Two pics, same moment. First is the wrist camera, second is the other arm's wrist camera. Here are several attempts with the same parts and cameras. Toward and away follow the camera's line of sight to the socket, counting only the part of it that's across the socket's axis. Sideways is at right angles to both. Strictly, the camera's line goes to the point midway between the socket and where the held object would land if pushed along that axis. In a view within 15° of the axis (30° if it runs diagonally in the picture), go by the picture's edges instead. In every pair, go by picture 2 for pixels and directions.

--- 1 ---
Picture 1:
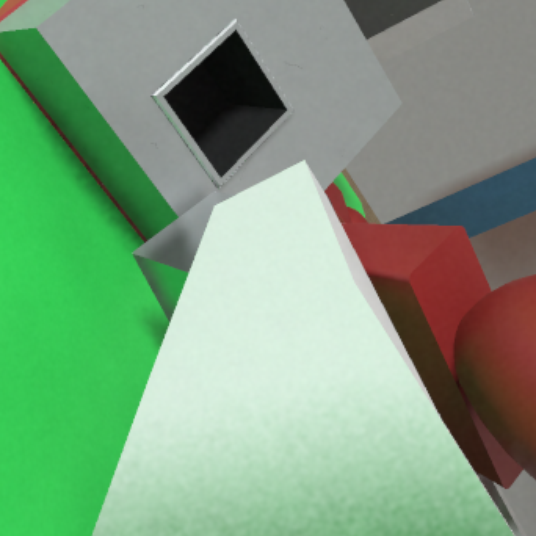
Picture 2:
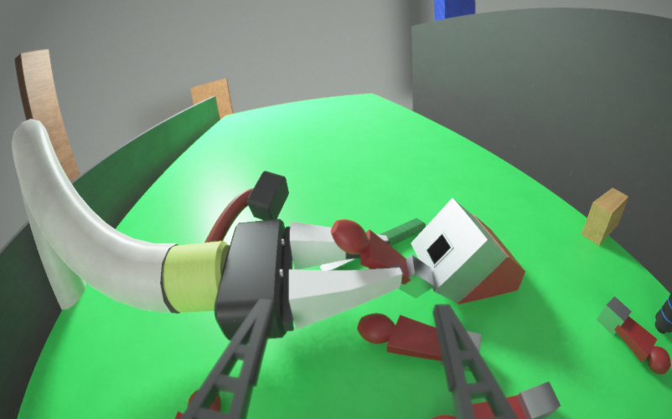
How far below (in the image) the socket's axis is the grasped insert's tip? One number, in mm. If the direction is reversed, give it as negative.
31

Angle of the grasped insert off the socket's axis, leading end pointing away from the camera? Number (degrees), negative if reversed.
-2

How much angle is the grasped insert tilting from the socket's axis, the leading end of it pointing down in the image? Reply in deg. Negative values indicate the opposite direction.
4

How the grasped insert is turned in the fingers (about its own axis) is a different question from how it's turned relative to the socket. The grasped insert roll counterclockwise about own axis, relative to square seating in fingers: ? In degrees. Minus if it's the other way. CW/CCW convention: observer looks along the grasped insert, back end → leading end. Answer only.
-11
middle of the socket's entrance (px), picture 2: (438, 248)

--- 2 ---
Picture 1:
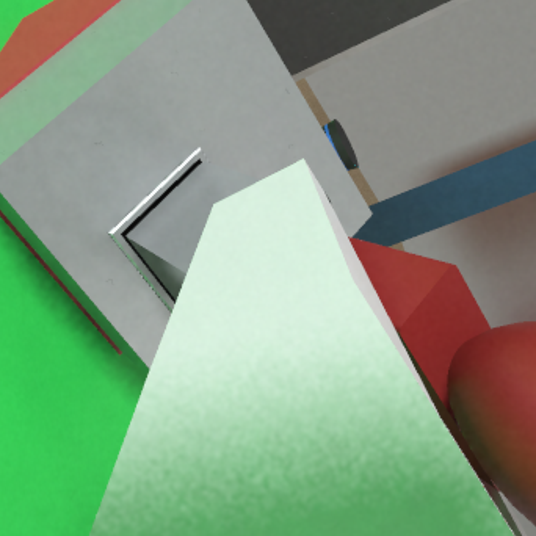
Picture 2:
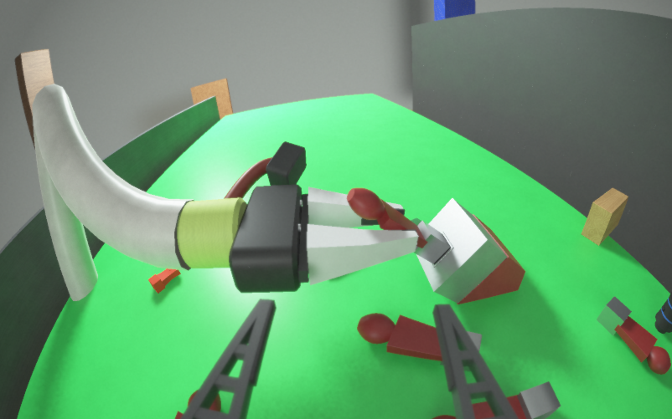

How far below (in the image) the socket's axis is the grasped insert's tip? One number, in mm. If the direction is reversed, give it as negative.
0

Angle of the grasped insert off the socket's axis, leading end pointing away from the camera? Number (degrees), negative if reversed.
0

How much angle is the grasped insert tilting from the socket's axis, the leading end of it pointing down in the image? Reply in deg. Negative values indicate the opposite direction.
0

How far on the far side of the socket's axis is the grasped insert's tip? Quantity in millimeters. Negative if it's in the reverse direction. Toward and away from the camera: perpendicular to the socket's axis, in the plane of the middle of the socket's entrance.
0

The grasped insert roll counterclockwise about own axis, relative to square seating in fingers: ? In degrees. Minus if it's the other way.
0
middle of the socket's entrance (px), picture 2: (438, 248)

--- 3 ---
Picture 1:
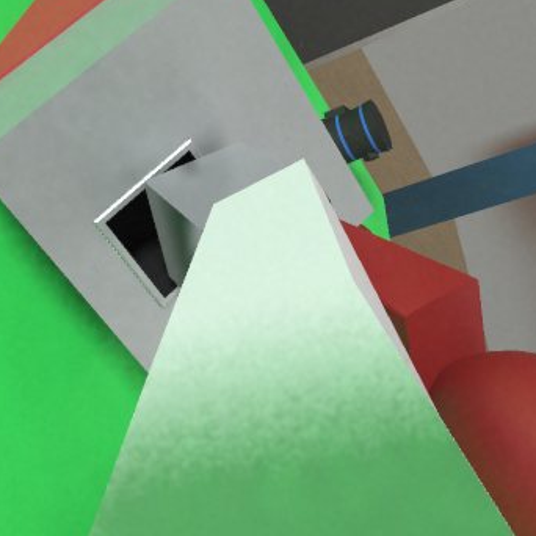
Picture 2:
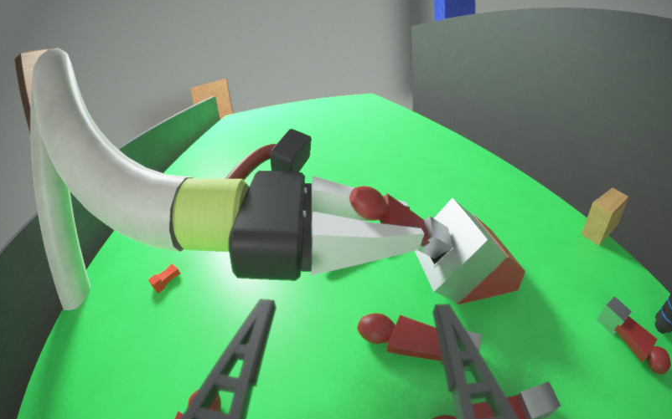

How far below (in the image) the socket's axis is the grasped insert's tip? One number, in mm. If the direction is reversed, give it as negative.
-6

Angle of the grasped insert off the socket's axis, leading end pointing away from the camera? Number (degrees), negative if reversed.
2

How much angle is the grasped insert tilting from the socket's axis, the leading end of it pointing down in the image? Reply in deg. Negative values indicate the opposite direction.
-3

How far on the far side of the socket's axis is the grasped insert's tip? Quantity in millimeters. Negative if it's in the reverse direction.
-2

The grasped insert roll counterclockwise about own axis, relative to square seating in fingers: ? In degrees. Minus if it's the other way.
-19
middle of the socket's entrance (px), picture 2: (438, 248)
